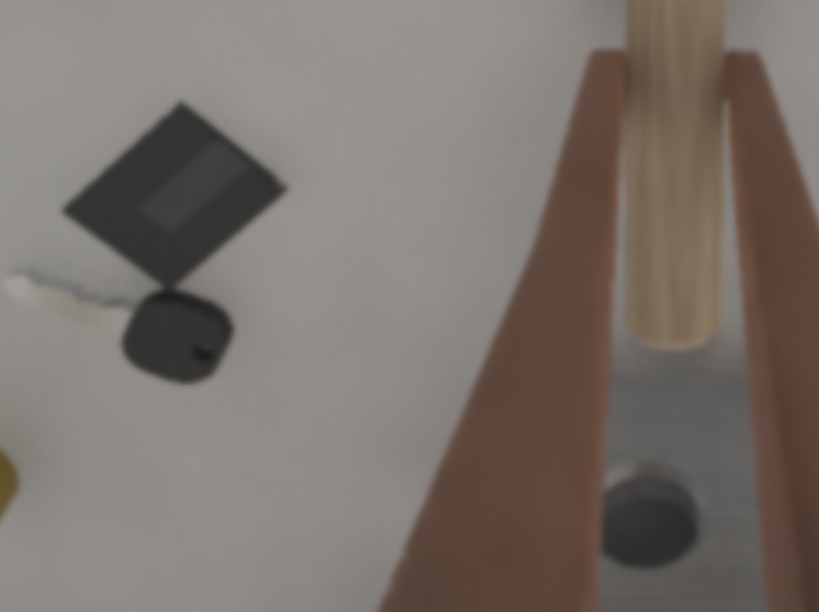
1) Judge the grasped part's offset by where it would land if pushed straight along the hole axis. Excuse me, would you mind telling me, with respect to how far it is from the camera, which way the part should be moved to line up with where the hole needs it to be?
Nearer the camera

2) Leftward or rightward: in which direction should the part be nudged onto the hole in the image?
Leftward

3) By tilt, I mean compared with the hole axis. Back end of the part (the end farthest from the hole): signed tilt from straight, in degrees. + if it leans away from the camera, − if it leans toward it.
19°

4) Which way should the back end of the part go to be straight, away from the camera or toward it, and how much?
Toward the camera, 19 degrees.
